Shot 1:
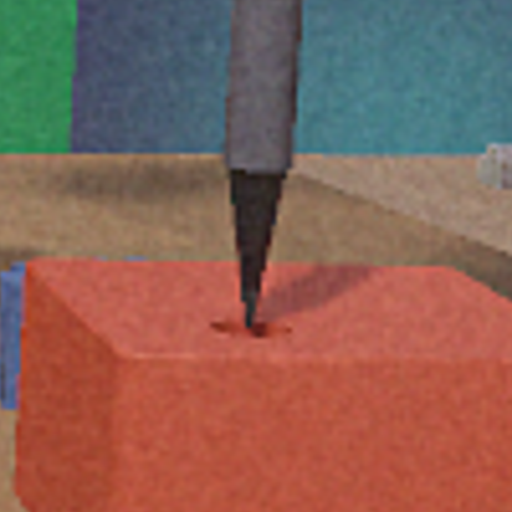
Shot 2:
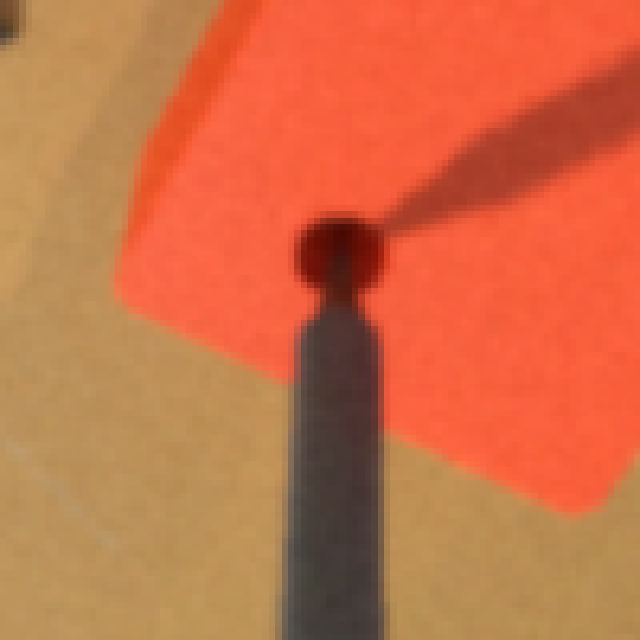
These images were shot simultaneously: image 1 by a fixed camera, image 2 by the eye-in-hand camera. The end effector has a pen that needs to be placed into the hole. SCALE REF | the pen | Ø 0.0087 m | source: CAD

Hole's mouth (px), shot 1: (251, 328)
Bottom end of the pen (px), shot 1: (248, 326)
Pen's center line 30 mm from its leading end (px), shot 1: (262, 86)
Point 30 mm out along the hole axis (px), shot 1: (266, 88)
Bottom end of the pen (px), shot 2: (341, 253)
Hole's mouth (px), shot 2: (341, 256)
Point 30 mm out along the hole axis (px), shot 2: (339, 401)
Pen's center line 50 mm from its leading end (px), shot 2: (334, 515)
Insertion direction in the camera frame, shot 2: [-0.03, -0.53, 0.85]
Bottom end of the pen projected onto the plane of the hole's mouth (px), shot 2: (341, 252)
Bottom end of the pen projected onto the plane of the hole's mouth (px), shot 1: (248, 327)
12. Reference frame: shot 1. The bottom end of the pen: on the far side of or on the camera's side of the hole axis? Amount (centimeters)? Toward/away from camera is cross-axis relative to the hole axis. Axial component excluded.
0.0 cm
